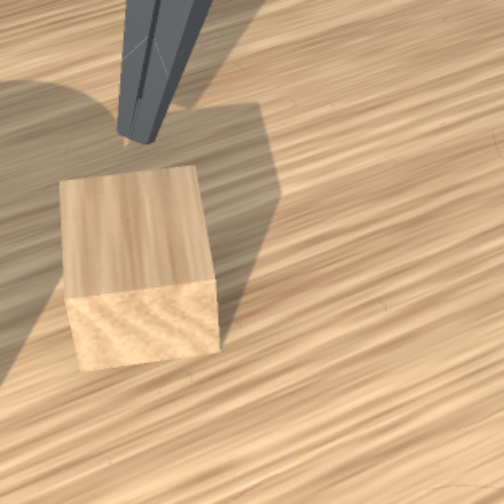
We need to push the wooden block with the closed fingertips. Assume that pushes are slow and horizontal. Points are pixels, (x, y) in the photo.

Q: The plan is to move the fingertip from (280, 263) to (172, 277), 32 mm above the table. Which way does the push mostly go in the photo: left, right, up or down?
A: left

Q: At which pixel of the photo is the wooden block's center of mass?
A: (139, 266)

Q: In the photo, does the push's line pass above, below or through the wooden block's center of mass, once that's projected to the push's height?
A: Below it

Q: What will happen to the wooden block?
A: It slides, and turns clockwise by about 20° (seen from above).
